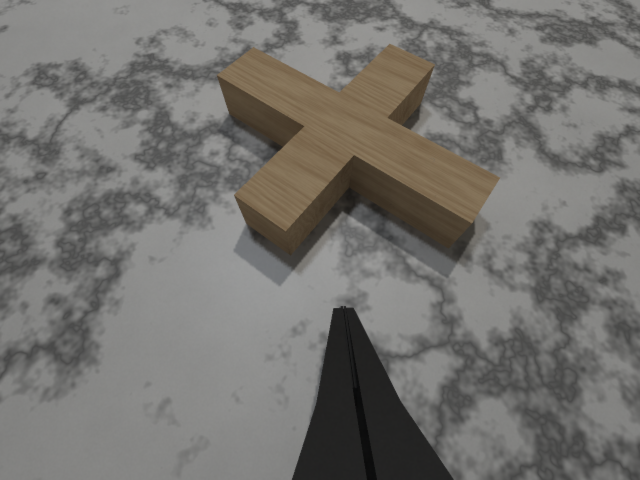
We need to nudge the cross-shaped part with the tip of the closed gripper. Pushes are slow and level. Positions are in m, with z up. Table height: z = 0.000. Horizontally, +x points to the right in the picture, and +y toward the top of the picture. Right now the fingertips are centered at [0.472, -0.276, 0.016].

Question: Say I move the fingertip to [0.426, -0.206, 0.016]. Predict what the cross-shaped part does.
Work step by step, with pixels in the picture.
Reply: The push goes from [342, 315] to [239, 166].
In the picture, it goes mostly up.
The center of mass is at [344, 140].
The push's line passes left of the center of mass.
Pushing up, left of the center of mass, turns it clockwise.
Answer: It slides, and turns clockwise by about 30° (seen from above).
